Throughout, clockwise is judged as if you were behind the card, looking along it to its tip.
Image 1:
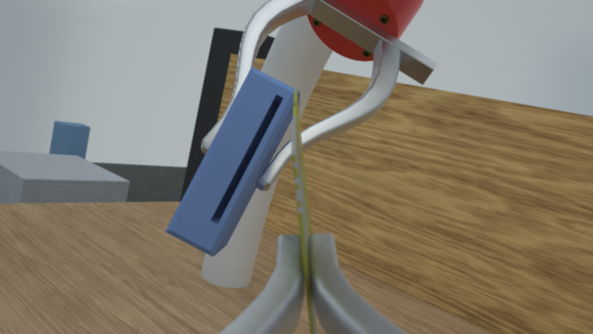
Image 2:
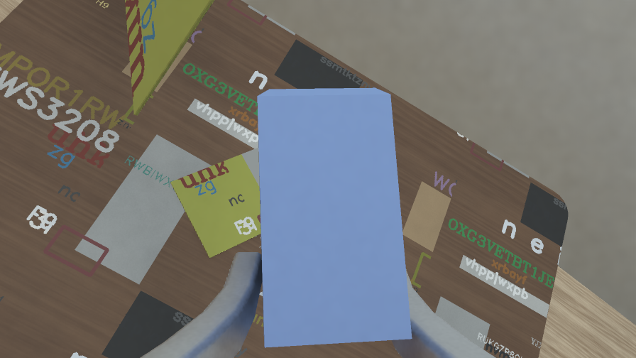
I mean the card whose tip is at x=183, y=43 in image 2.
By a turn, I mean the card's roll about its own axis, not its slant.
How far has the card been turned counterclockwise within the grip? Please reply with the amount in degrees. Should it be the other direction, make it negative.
4
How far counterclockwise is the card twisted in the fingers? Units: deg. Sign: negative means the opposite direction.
4
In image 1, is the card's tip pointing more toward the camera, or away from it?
Away
